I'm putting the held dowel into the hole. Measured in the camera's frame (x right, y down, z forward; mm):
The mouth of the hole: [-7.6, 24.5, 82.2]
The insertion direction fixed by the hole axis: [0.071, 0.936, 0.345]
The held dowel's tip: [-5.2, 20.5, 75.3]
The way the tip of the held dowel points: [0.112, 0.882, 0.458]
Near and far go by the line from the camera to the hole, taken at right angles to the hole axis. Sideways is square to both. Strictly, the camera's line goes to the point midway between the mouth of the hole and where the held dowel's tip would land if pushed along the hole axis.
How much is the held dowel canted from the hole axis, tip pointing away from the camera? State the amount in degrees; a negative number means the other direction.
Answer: 7
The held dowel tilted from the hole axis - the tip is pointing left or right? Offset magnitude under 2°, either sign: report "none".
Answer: Right
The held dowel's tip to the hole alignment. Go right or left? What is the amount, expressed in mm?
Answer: Left, 2 mm
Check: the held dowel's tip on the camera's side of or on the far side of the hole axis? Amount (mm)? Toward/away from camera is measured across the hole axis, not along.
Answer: Camera's side, 5 mm
